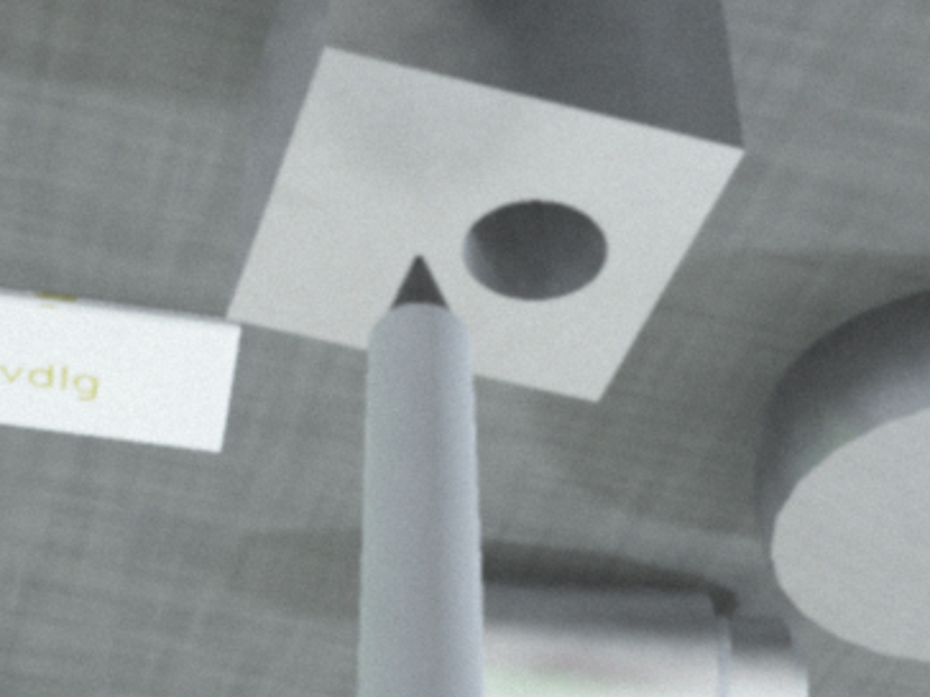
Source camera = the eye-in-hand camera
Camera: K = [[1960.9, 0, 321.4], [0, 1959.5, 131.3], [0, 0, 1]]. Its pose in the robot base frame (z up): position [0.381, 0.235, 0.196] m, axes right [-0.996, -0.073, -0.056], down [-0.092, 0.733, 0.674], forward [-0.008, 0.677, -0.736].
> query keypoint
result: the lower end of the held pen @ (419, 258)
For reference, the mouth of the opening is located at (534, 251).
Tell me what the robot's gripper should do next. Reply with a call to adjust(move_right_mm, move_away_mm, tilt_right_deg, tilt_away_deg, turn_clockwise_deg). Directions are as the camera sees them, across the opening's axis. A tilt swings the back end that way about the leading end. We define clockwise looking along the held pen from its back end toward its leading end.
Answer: adjust(10.9, 4.6, -2, 9, 0)
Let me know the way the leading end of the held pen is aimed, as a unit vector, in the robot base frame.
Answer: [0.01, 0.16, -0.99]
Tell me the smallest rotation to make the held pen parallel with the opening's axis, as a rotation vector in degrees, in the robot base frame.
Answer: [-9, 0, 0]
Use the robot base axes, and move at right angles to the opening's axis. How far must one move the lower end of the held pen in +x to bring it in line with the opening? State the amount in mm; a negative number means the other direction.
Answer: -11.4
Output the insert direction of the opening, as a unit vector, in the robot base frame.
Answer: [0.00, 0.00, -1.00]
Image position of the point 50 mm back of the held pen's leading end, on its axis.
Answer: (421, 681)
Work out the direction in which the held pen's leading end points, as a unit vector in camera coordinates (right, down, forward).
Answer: [0.04, -0.55, 0.83]
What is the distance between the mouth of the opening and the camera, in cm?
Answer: 18.9 cm
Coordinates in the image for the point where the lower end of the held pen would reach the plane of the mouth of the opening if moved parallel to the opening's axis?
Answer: (420, 217)
